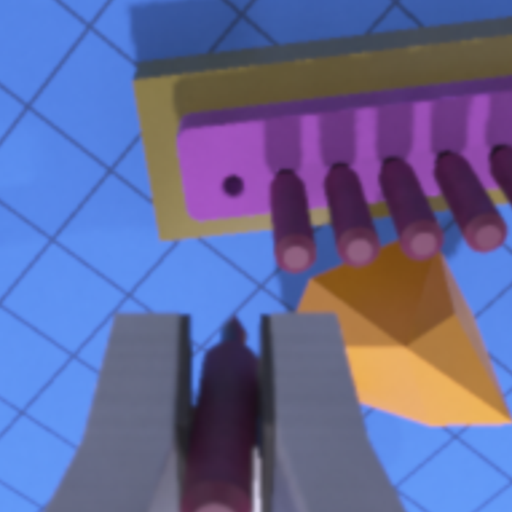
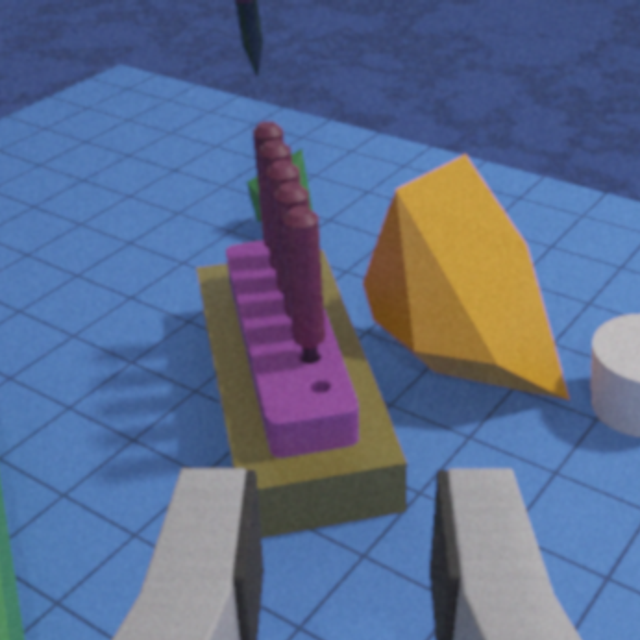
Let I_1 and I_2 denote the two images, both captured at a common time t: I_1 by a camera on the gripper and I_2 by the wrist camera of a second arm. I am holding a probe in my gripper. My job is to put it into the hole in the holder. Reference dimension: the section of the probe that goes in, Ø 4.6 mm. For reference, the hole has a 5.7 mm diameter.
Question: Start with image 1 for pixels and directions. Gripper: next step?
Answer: Tilt the probe's back end 3 degrees right and 3 degrees to the far side, pivoting on its tip. Shift the probe 0.5 mm left and 9.0 mm to the far side. Then slide it straight in.
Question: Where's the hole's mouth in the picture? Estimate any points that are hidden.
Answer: (233, 186)
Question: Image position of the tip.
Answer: (235, 316)
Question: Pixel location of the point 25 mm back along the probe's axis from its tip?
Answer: (228, 389)
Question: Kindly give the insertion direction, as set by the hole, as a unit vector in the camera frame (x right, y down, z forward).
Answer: [0.01, -0.48, 0.88]
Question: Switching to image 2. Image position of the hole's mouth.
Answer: (319, 385)
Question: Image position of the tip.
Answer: (257, 75)
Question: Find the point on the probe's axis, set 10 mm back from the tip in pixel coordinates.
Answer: (250, 27)
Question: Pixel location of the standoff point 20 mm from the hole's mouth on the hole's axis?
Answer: (315, 325)
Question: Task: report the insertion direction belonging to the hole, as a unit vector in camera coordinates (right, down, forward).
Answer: [0.03, 0.73, 0.68]
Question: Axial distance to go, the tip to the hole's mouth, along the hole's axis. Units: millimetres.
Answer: 85.0 mm
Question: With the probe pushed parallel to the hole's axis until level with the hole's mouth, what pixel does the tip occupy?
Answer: (286, 387)
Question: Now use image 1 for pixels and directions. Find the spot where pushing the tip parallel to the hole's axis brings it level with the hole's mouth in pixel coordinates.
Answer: (235, 152)
